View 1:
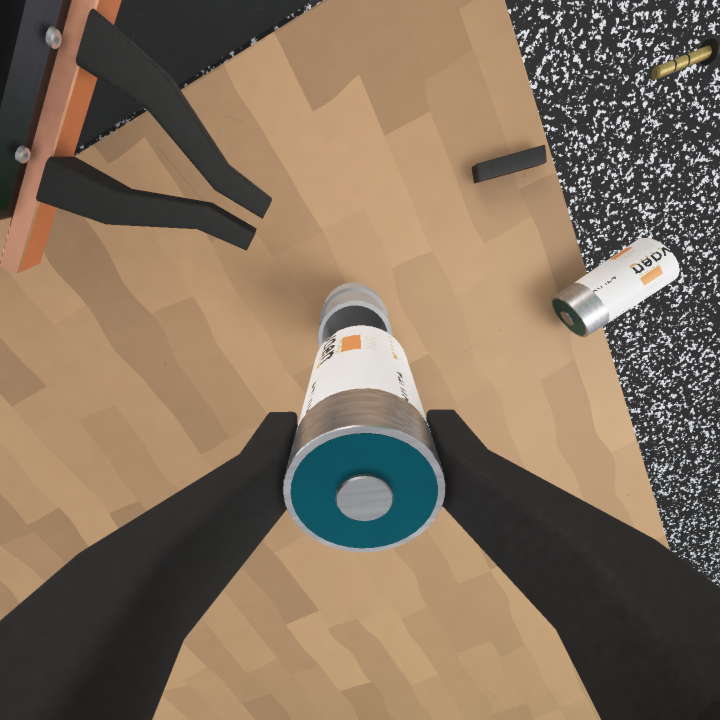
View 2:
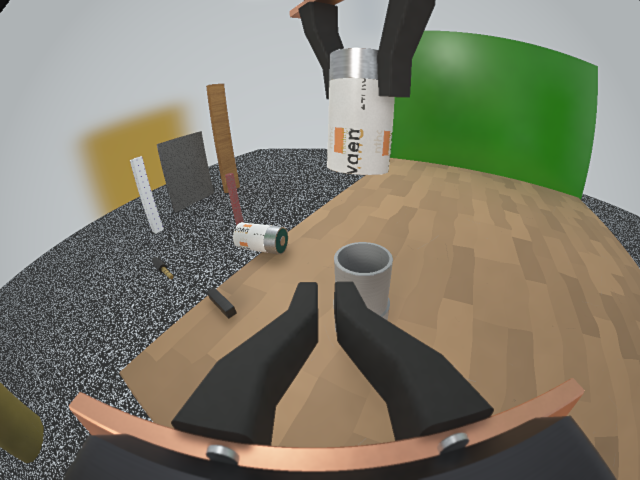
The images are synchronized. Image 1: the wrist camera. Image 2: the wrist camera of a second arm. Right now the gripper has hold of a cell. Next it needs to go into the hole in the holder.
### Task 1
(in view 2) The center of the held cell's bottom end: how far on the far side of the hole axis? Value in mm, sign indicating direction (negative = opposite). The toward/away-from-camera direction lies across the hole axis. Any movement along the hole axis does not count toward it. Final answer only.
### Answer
-1.3
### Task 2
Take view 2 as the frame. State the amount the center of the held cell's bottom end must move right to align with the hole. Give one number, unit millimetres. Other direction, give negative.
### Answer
3.5
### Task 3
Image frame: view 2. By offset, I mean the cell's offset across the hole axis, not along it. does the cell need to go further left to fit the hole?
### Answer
no
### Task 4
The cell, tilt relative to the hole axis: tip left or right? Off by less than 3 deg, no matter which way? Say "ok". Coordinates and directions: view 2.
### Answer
Left
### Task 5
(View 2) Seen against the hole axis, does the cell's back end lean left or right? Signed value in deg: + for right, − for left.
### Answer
5
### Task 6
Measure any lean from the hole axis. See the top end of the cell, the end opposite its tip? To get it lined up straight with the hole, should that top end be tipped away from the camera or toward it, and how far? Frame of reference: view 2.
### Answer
Toward the camera, 3 degrees.
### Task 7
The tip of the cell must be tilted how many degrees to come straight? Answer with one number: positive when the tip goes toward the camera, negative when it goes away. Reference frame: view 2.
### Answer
-3°
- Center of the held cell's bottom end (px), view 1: (361, 369)
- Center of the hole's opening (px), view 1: (355, 338)
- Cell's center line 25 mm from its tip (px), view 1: (362, 405)
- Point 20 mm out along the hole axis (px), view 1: (355, 349)
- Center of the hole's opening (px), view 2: (363, 257)
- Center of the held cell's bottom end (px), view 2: (357, 168)
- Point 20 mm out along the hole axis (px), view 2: (364, 229)
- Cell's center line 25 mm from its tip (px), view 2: (360, 122)
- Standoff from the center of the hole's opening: 58.1 mm
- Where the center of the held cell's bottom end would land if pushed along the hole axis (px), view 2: (358, 258)
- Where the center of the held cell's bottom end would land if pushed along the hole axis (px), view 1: (357, 331)
